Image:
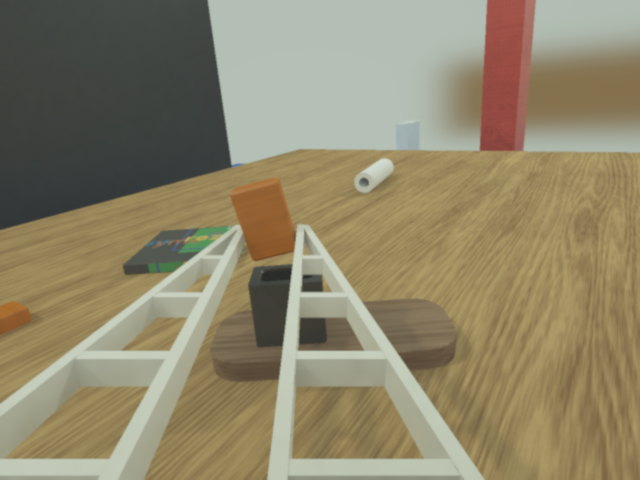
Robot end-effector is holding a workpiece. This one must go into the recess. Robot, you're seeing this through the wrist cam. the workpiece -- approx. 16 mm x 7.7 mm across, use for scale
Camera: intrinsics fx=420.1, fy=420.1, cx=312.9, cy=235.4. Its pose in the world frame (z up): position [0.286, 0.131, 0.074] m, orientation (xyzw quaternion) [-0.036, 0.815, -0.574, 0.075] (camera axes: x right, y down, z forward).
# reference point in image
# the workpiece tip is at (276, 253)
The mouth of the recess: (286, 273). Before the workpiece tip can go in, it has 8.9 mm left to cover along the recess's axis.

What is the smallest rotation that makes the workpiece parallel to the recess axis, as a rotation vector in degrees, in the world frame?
[2, -10, 0]
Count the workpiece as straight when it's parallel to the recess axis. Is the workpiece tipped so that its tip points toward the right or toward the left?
Its tip points toward the right.
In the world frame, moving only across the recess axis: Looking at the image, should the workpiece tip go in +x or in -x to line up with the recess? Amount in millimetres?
-x, 2.0 mm
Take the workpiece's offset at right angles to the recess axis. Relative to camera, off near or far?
Near
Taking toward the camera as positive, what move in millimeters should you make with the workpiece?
-1.9 mm
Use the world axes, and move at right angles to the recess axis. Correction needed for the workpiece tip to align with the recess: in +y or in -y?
-y
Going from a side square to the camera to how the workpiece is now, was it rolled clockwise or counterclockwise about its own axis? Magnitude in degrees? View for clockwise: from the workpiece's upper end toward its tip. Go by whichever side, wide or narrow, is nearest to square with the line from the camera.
Clockwise, 11.1 degrees
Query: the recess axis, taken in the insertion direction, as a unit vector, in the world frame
[0.00, 0.00, -1.00]
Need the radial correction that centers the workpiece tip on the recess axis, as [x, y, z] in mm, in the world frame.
[-2.0, -2.5, 0.0]
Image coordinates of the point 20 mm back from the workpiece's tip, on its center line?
(258, 198)
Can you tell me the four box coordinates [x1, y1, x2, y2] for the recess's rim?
[259, 266, 311, 281]
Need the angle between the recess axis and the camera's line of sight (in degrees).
66.0 degrees
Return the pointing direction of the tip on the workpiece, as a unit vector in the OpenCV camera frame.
[0.26, 0.91, 0.32]
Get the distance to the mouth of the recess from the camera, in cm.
15.0 cm
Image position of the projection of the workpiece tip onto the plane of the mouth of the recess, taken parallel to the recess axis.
(279, 276)
